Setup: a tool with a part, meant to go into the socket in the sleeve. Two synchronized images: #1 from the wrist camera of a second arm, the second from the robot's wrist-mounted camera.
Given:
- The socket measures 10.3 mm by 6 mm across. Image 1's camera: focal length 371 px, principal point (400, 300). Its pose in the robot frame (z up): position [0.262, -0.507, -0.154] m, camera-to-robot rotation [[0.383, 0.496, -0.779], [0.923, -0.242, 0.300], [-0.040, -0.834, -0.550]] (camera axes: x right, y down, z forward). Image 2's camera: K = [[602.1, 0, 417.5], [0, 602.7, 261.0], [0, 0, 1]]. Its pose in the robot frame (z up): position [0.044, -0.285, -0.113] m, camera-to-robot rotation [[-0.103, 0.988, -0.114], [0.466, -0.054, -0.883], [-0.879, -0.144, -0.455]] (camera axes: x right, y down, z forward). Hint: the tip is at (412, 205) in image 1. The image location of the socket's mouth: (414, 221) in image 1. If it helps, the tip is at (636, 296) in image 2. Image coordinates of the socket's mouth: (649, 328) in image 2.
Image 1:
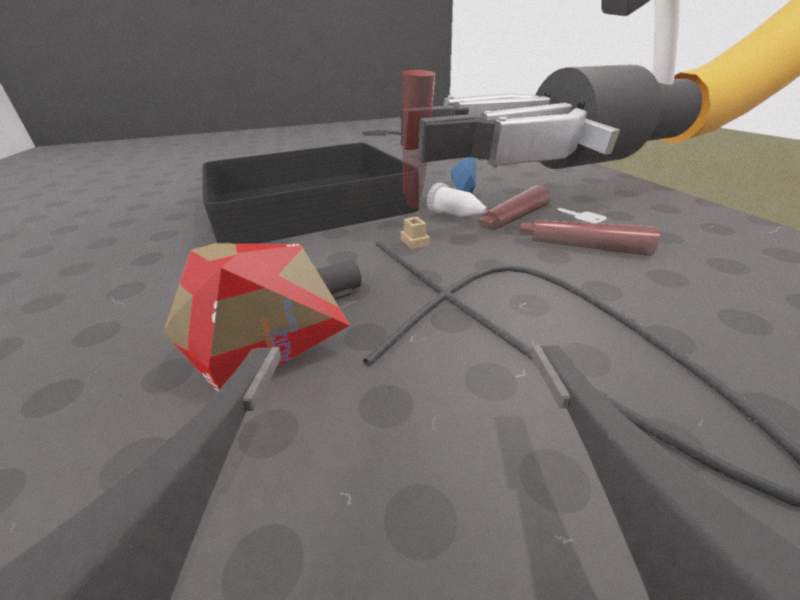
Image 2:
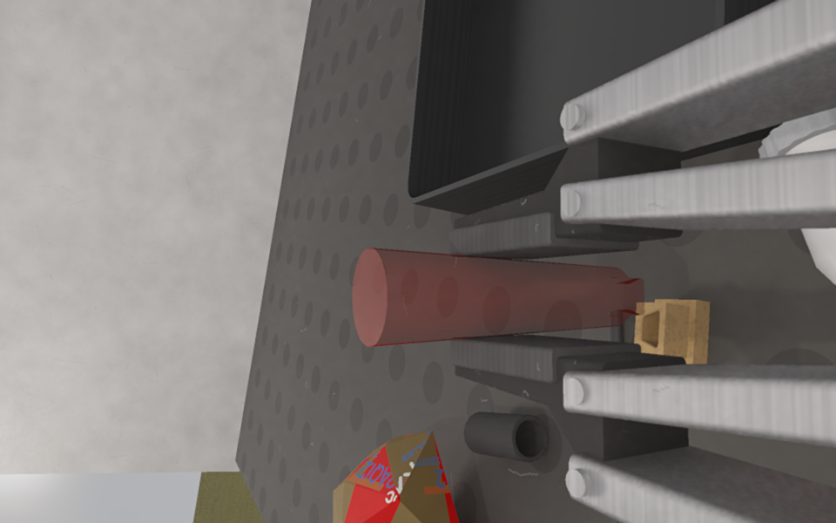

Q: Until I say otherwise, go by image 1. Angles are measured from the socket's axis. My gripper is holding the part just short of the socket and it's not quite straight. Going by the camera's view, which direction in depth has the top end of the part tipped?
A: Toward the camera

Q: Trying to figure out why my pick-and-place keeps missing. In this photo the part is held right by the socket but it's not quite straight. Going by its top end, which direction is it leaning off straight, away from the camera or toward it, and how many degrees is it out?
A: Toward the camera, 6°

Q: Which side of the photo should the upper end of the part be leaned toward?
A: The left.

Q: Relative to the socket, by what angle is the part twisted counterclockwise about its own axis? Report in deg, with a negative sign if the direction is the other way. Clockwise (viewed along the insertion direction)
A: 0

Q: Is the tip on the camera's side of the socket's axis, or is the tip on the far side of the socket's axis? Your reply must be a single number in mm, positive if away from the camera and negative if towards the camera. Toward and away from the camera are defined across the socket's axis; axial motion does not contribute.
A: 8.3

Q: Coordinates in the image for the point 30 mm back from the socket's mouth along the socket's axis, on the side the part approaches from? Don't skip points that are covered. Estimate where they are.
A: (413, 177)

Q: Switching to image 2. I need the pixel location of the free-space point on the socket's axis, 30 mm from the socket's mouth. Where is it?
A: (568, 317)

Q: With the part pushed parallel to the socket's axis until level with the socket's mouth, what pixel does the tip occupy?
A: (657, 300)

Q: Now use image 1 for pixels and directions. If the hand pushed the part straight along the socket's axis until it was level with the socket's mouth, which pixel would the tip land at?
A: (412, 217)
